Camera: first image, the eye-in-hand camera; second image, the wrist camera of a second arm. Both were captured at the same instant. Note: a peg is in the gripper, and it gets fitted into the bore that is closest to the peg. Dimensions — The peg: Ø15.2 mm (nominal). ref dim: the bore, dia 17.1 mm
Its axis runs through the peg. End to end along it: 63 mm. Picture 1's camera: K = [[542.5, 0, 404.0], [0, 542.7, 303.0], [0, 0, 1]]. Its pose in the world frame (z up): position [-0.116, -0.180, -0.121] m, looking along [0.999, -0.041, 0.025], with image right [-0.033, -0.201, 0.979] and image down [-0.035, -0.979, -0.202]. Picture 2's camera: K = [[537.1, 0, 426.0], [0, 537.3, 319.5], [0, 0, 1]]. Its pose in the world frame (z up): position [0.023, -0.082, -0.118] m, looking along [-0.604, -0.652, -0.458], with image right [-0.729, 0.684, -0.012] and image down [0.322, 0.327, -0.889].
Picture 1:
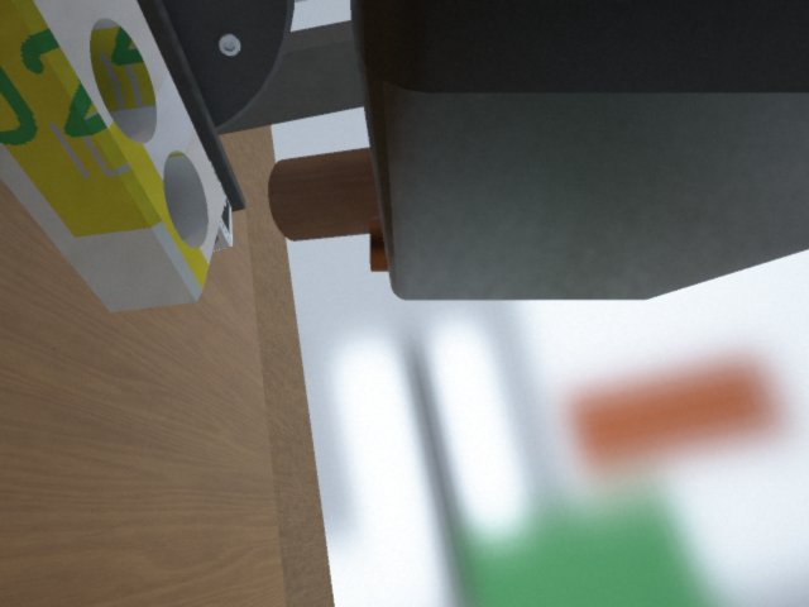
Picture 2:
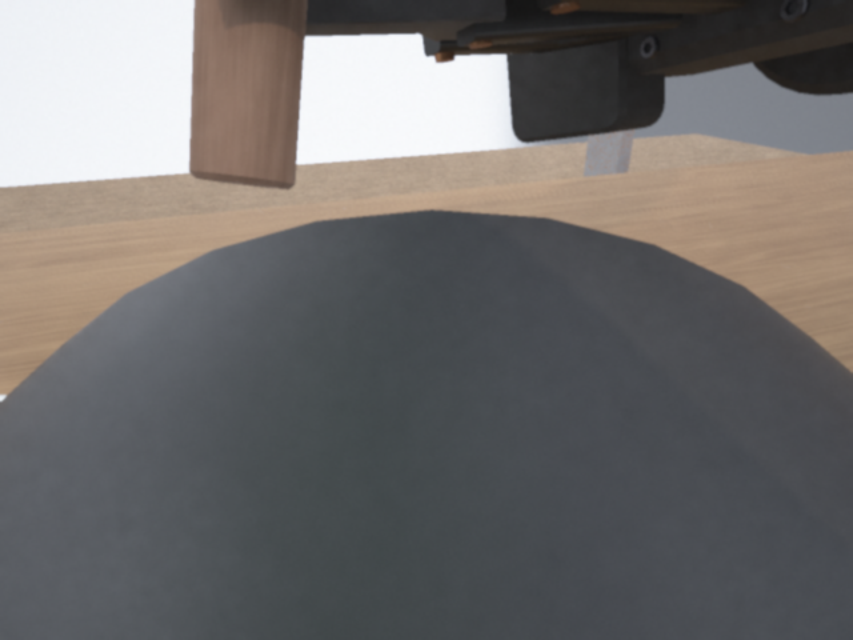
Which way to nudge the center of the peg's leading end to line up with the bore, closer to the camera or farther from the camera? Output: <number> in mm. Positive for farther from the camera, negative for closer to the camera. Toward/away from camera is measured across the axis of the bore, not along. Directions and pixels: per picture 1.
-7
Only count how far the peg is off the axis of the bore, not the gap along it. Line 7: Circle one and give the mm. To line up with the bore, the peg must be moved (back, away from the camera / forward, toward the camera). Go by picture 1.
Forward, toward the camera, 7 mm
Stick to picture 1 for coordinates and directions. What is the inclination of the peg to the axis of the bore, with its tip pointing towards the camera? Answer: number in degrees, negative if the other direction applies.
-13
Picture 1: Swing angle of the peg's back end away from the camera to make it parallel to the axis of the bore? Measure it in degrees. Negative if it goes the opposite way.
13
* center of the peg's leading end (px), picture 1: (285, 201)
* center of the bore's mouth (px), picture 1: (187, 200)
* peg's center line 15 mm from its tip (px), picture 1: (360, 192)
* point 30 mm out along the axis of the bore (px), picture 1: (355, 178)
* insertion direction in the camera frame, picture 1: [-0.99, 0.12, 0.05]
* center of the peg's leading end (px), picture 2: (243, 184)
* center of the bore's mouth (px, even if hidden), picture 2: (298, 276)
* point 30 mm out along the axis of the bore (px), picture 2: (278, 81)
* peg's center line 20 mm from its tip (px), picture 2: (250, 42)
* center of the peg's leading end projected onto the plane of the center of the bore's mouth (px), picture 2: (256, 283)
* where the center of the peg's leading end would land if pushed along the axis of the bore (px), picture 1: (204, 211)
